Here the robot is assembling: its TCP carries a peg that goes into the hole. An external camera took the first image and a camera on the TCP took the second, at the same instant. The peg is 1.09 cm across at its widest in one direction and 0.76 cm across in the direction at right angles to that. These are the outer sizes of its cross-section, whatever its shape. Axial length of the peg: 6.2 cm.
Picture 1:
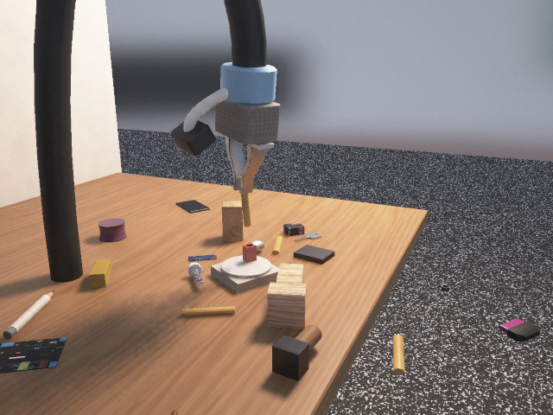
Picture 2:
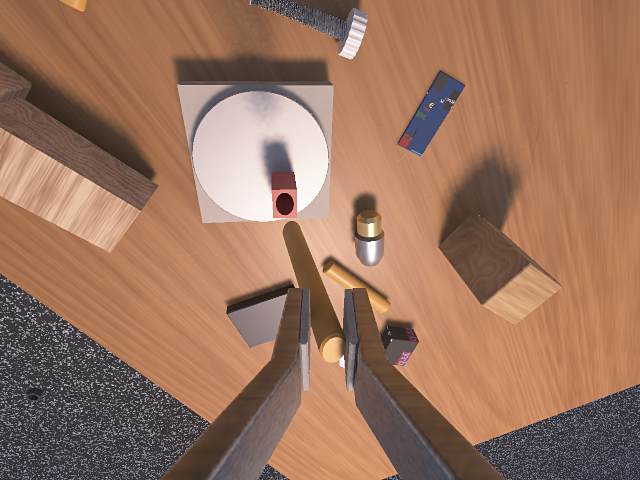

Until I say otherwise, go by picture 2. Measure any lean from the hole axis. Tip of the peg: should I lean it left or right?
Right.
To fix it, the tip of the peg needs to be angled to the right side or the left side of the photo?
It needs to be angled to the right side.
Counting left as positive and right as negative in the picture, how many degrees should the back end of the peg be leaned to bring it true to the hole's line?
7.4°
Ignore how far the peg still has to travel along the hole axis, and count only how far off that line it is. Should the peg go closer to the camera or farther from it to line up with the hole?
Farther
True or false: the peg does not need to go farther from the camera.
False
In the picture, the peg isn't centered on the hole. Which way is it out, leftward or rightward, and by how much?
Rightward, 1.9 mm
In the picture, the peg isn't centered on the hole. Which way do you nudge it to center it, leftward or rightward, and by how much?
Leftward, 1.9 mm
